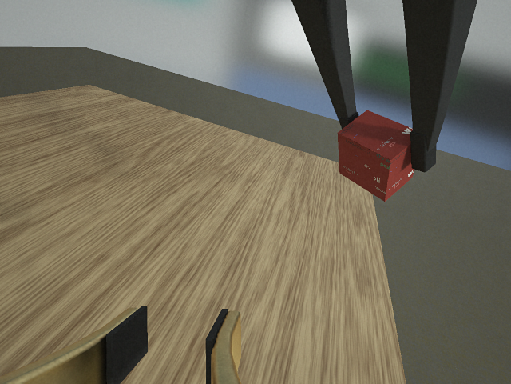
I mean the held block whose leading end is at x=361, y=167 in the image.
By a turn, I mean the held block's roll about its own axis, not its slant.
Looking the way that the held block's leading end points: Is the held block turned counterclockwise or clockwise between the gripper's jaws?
Counterclockwise
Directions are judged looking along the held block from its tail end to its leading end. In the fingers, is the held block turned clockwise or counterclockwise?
Counterclockwise
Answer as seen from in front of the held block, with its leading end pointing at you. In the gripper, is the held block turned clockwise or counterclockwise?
Clockwise
